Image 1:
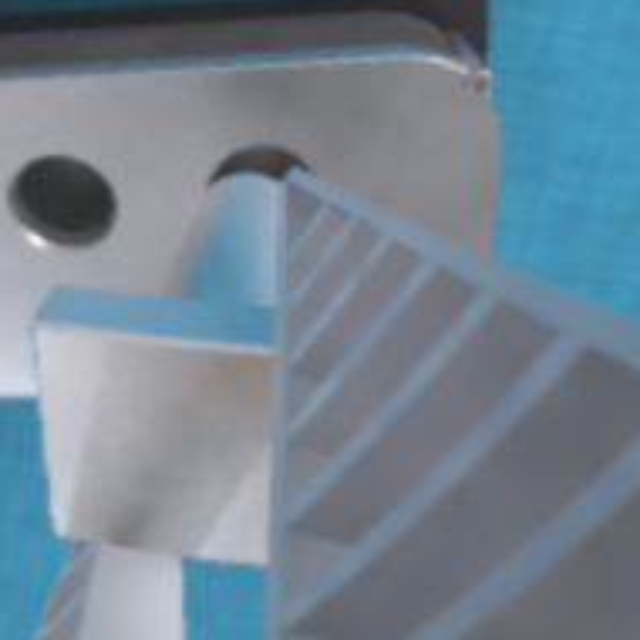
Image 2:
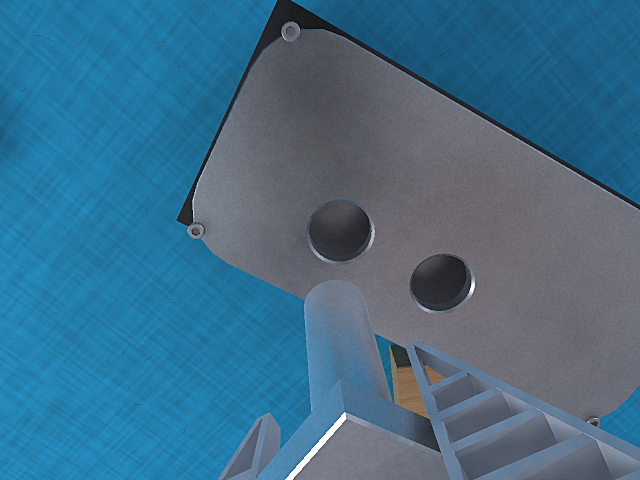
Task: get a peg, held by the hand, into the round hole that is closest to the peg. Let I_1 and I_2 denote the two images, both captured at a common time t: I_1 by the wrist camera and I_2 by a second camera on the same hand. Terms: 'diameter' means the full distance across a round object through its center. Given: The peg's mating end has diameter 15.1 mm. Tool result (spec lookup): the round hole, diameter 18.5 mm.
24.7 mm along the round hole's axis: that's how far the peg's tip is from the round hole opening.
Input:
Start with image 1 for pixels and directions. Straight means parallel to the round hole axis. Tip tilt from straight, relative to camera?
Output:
7° away from the camera.
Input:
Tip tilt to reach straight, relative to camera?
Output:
7° toward the camera.
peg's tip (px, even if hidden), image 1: [249, 218]
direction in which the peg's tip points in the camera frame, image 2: [-0.07, -0.45, 0.89]
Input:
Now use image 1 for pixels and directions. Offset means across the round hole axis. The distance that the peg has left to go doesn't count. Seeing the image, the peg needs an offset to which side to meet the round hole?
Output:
The right
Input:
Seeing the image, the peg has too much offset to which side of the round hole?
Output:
The left
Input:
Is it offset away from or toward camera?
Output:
Toward
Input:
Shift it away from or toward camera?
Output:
Away
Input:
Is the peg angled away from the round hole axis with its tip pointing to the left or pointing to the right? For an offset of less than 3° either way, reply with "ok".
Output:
right
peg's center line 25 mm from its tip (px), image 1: [226, 307]
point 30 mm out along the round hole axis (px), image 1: [270, 299]
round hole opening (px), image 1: [262, 196]
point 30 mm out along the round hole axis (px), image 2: [348, 270]
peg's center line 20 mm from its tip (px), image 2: [343, 355]
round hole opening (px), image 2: [340, 232]
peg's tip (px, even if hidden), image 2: [333, 301]
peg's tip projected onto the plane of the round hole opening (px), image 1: [246, 142]
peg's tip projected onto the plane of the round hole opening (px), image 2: [330, 266]
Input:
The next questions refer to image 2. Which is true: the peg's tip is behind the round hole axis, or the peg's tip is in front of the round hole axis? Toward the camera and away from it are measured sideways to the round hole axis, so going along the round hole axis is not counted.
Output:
behind
